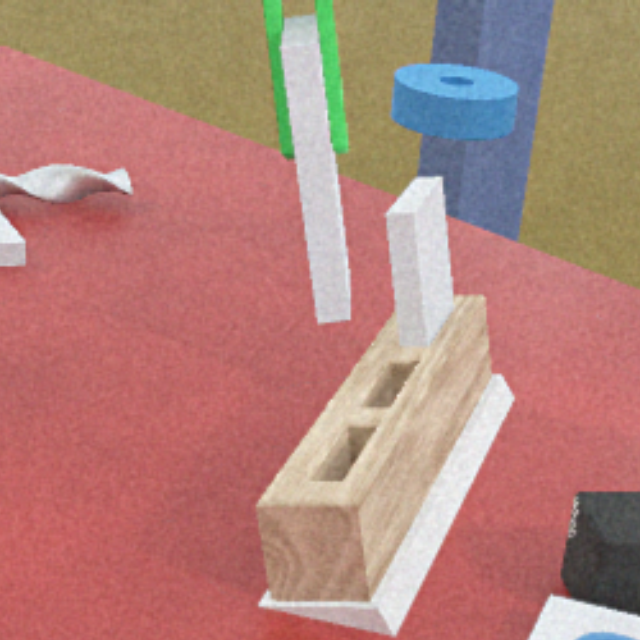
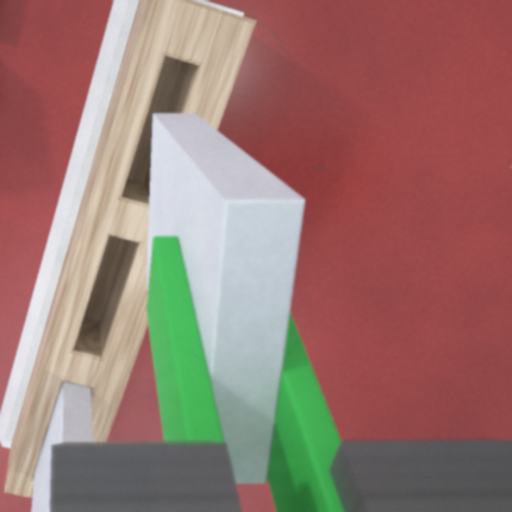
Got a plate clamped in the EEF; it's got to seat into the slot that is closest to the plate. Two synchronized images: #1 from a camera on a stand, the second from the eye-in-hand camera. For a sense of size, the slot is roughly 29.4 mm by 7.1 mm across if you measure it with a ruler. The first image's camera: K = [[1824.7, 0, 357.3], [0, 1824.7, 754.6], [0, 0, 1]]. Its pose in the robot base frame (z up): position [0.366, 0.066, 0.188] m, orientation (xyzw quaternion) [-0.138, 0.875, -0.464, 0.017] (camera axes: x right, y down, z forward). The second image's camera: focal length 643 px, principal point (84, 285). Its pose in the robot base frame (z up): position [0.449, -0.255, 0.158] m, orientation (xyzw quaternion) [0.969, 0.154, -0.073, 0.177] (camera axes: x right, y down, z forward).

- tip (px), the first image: (334, 299)
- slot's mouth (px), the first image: (344, 450)
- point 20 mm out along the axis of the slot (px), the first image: (331, 357)
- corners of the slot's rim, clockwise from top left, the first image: (346, 423), (378, 422), (341, 479), (307, 479)
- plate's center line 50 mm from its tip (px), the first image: (300, 38)
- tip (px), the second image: (169, 203)
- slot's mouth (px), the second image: (159, 134)
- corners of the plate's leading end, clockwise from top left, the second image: (152, 113), (195, 113), (183, 284), (146, 285)
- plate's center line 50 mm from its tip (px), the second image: (244, 348)
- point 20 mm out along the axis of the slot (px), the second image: (173, 153)
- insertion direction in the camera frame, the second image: [-0.02, -0.38, 0.92]
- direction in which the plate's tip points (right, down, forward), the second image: [-0.02, -0.38, 0.92]
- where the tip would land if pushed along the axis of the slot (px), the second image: (149, 165)
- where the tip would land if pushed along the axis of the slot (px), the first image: (352, 437)

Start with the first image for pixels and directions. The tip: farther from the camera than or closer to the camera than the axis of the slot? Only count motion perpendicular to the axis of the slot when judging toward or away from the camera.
farther

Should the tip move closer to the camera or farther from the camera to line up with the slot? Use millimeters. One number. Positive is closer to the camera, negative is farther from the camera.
6

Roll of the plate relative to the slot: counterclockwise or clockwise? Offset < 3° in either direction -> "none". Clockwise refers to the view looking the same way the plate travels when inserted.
counterclockwise

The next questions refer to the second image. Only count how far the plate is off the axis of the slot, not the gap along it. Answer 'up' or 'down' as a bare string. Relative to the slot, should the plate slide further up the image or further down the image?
up

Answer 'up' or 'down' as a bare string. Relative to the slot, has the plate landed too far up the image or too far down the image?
down
